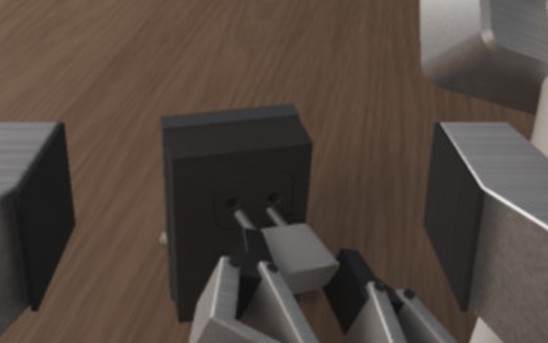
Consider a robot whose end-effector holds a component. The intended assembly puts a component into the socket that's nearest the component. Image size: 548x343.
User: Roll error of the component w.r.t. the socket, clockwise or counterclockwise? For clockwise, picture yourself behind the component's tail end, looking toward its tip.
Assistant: clockwise
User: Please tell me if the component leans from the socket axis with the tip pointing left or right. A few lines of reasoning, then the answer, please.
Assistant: Tip at (254, 210)
30 mm back along its center line: (293, 261)
If it were straight, that would be at (272, 257)
The difference has a component of 18.6 px right
At about 2.47 px/mm, that's 18.6 / 2.47 = 7.5 mm
Its tail end leans asin(7.5 / 30) = 14° that way, so its tip points left
=> left
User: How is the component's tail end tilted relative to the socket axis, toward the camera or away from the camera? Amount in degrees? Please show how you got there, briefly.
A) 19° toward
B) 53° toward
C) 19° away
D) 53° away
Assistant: If it were straight, the component would be seen about 42° from end-on
It's seen about 61° from end-on
Its tail end leans 61 - 42 = 19° away from the camera, so its tip points toward the camera
=> C
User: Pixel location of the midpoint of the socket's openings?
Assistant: (254, 201)
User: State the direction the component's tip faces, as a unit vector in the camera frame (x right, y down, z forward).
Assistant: [-0.53, -0.62, 0.58]
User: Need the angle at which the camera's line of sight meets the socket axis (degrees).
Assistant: 41°
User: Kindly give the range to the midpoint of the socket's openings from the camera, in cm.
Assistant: 31.2 cm
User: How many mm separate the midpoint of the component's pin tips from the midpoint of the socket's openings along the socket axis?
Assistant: 6.7 mm
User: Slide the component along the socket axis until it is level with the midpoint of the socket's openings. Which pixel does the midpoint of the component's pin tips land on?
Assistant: (250, 201)
